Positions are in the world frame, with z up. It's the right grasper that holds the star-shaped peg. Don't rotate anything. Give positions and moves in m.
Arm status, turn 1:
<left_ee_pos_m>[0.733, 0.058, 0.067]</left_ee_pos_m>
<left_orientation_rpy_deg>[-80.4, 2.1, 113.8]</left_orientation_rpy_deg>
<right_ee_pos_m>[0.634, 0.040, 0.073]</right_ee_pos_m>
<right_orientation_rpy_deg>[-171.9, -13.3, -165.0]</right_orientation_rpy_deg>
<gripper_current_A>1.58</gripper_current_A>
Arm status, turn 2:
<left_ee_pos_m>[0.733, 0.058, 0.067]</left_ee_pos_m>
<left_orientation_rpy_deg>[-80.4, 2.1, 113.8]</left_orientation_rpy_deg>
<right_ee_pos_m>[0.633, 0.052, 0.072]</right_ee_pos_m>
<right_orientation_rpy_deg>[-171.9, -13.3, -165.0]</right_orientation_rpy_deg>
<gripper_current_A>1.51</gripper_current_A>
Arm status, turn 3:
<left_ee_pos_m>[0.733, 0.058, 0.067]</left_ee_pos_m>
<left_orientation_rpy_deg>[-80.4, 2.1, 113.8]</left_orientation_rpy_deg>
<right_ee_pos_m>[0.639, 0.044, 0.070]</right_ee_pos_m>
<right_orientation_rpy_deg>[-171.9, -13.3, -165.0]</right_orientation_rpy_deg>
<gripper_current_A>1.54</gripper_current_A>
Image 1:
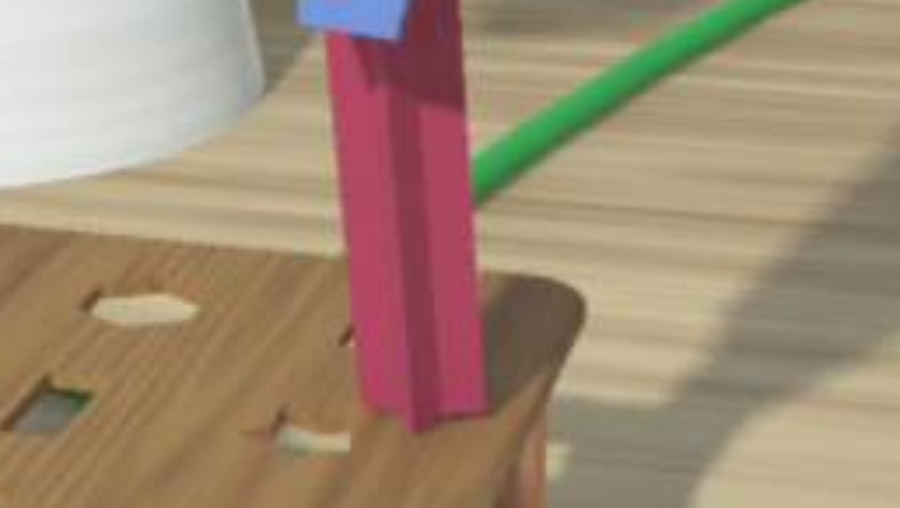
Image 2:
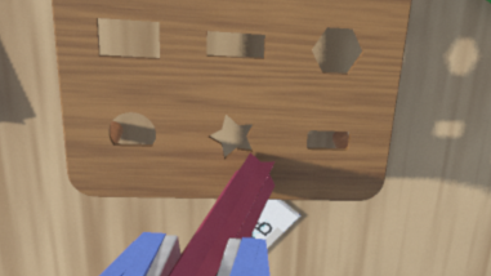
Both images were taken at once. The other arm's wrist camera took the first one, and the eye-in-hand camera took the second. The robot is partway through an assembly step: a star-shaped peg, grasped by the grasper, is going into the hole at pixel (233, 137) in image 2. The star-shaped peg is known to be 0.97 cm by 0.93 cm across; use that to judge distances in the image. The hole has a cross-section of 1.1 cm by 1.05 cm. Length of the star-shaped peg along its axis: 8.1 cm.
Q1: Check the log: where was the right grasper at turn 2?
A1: [0.633, 0.052, 0.072]
